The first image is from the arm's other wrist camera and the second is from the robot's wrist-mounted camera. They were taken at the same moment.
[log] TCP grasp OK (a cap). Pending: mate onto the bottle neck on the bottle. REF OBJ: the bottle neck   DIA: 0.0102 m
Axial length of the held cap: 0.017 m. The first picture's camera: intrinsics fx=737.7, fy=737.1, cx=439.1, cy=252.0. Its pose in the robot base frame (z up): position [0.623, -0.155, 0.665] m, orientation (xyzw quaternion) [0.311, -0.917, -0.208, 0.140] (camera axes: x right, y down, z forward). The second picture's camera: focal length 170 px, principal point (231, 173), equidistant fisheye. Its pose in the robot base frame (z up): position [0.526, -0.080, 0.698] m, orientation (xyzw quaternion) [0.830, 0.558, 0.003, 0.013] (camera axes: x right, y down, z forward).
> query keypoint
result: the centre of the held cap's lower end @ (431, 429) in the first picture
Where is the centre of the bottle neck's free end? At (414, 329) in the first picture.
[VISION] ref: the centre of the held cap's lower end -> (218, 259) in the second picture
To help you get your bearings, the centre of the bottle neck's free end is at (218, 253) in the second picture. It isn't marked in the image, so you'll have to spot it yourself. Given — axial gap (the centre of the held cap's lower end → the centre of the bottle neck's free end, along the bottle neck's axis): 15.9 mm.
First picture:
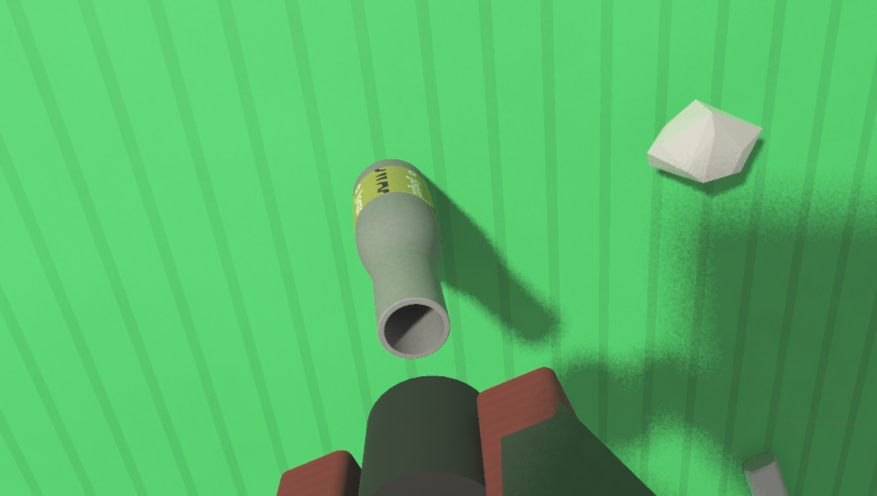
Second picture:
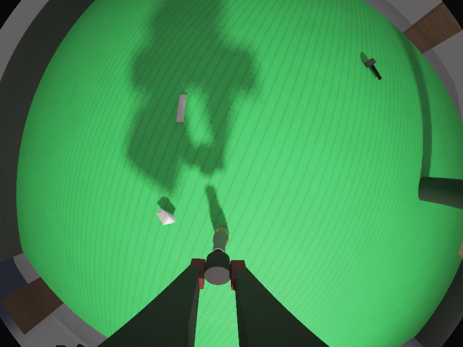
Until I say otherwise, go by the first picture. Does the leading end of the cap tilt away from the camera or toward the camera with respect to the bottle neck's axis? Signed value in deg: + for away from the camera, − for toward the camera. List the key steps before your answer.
Leading end at (431, 429)
10 mm back along its center line: (432, 485)
If it were straight, that would be at (442, 490)
The difference has a component of 5.8 px toward the camera
At about 6.57 px/mm, that's 5.8 / 6.57 = 0.9 mm
Its tail end leans asin(0.9 / 10) = 5° that way, so its leading end points away from the camera
Final answer: 5
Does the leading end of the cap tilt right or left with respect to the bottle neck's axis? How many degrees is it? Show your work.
Leading end at (431, 429)
10 mm back along its center line: (432, 485)
If it were straight, that would be at (442, 490)
The difference has a component of 9.2 px left
At about 9.1 px/mm, that's 9.2 / 9.1 = 1.0 mm
Its tail end leans asin(1.0 / 10) = 6° that way, so its leading end points right
Final answer: Right, 6 degrees
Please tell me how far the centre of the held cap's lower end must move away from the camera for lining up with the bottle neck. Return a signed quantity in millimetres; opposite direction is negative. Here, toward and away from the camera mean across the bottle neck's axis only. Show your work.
The first picture: leading end at (431, 429), bottle neck at (414, 329)
The second picture: leading end at (218, 259), bottle neck at (218, 253)
Let g be the gap along the axis, d the offset away from the first picture's camera, and s the offset to the right in the first picture
s ≈ 0.1 mm
In the first picture it looks 12.3 mm out along the axis: 0.57 g + 0.82 d = 12.3
In the second picture it looks 4.2 mm out along the axis: 0.49 g - 0.86 d - 0.17 s = 4.2
Solving: g = 15.7 mm, d = 4.1 mm
Final answer: -4.1
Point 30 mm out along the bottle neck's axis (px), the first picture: (442, 493)
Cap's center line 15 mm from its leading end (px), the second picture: (217, 274)
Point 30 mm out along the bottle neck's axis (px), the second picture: (214, 275)
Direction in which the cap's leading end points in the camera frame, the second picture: [-0.05, -0.14, 0.99]
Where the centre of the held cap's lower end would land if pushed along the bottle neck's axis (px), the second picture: (219, 249)
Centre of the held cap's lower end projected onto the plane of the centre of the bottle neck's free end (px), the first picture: (418, 352)
